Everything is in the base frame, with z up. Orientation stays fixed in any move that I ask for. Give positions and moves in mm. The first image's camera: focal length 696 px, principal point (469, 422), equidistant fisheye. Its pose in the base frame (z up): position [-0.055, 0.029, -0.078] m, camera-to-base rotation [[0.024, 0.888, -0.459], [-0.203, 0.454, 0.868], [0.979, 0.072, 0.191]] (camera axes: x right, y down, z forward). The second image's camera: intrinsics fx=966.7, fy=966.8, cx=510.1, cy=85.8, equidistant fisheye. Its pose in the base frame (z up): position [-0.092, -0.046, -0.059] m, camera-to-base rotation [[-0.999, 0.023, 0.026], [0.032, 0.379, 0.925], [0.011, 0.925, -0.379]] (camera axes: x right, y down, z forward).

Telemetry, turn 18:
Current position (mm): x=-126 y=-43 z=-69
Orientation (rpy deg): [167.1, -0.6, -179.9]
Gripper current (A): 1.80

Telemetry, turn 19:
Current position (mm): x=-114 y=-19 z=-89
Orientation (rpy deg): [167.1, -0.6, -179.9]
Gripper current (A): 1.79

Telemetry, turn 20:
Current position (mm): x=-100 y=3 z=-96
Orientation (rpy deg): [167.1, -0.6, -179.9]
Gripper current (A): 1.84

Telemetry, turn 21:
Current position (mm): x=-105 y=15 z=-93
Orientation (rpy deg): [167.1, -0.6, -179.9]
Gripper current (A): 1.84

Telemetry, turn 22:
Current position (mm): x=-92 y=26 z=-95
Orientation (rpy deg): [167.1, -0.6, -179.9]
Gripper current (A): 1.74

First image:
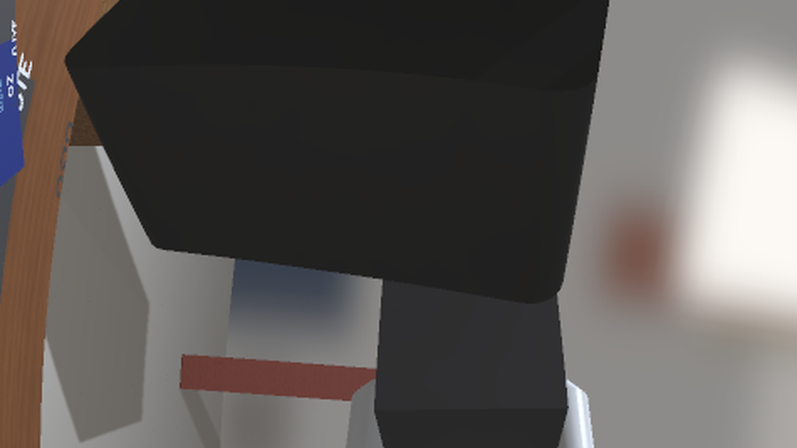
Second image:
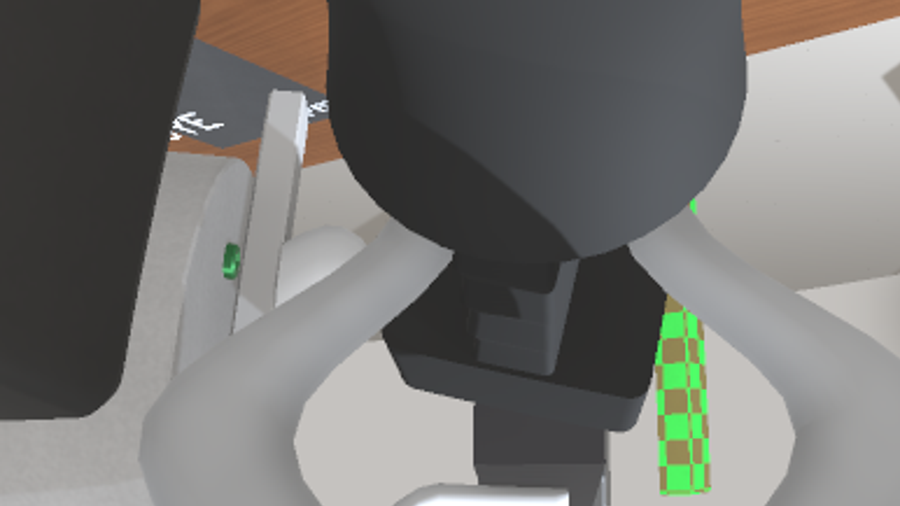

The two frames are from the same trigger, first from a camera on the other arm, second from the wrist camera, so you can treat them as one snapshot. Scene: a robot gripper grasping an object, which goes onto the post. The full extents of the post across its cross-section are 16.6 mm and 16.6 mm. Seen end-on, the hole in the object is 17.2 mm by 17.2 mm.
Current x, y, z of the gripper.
x=-92 y=26 z=-95

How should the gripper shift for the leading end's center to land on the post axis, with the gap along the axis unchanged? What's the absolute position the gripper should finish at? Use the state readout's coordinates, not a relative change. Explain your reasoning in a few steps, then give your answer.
Now at x=-92 y=26 z=-95
Move by x=0 y=-1 z=5
x: -92 + 0 = -92
y: 26 - 1 = 25
z: -95 + 5 = -90
Final answer: x=-92 y=25 z=-90

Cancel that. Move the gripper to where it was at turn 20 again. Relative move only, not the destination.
x=-8 y=-23 z=-1

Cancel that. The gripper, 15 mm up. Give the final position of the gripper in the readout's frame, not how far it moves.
x=-92 y=26 z=-80
